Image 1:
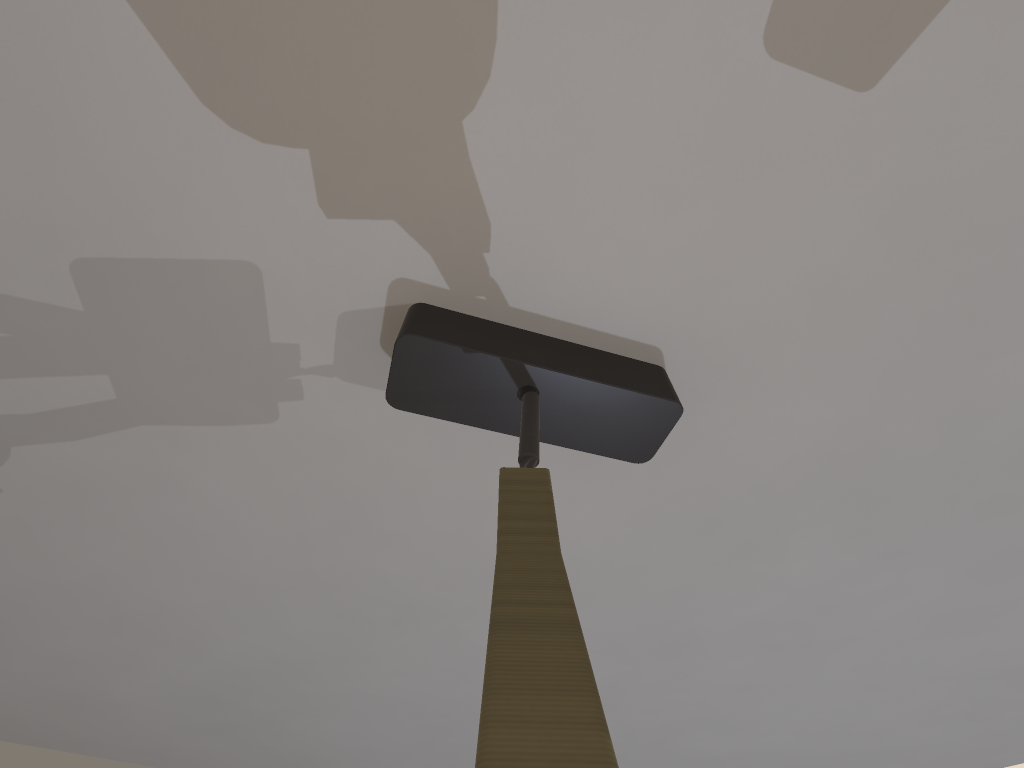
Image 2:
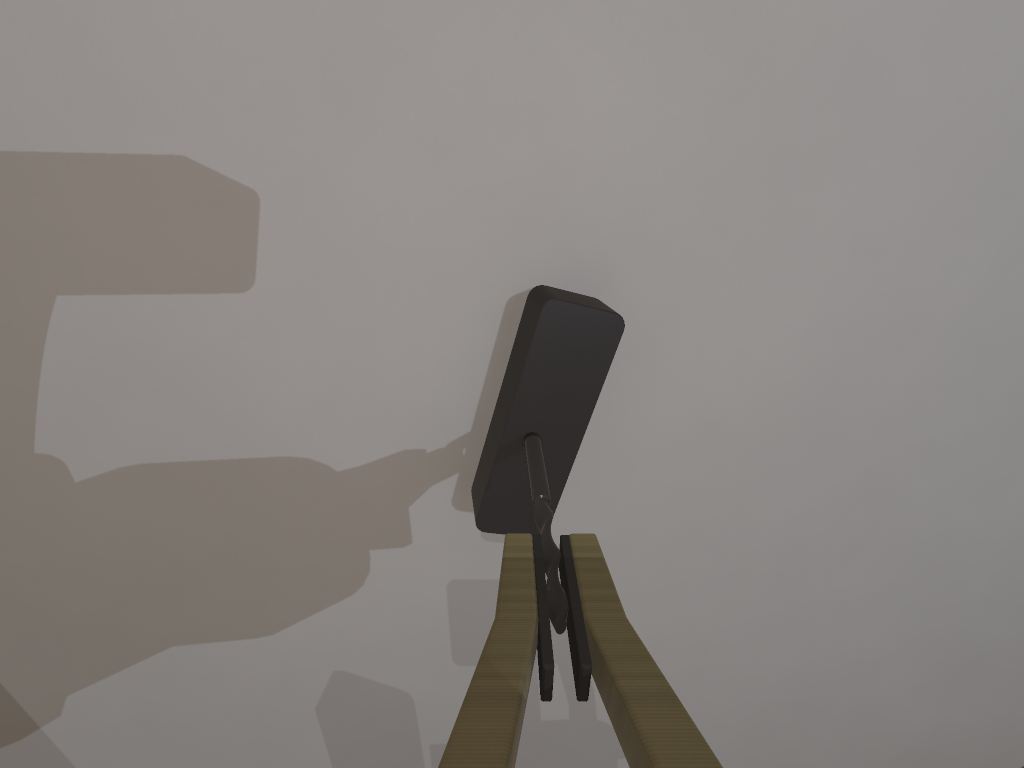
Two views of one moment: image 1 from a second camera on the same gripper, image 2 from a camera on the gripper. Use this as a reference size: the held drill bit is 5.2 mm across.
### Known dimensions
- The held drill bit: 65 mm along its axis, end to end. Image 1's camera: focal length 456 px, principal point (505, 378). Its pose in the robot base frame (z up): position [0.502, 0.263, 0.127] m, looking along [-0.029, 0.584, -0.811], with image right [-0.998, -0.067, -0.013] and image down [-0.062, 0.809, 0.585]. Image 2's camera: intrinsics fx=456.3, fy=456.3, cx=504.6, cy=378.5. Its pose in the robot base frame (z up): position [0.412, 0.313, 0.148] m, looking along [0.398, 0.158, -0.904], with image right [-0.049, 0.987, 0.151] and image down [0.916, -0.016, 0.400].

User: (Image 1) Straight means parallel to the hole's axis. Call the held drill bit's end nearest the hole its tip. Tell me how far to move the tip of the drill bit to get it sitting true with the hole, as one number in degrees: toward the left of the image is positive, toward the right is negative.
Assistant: 3°
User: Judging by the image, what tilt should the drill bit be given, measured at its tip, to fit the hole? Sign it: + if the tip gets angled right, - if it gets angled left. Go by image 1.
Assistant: -3°
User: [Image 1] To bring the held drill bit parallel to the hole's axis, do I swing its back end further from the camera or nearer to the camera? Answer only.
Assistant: Further
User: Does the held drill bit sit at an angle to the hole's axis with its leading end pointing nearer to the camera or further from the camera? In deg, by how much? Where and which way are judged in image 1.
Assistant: Further, 7 degrees
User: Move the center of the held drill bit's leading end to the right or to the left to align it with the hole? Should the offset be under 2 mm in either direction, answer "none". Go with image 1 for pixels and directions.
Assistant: none
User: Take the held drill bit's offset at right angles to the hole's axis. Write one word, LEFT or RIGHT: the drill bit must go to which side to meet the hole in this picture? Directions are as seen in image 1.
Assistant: LEFT
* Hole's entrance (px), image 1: (528, 393)
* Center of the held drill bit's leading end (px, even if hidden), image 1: (531, 398)
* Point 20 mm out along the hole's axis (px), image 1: (530, 440)
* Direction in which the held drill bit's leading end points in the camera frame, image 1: [0.07, -0.48, 0.87]
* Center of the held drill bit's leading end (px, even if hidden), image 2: (532, 441)
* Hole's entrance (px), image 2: (531, 440)
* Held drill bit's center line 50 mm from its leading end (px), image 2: (551, 565)
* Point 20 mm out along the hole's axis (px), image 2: (545, 475)
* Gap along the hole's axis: 2.0 mm
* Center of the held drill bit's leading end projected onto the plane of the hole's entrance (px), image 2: (531, 437)
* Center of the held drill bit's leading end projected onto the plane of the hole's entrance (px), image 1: (531, 393)
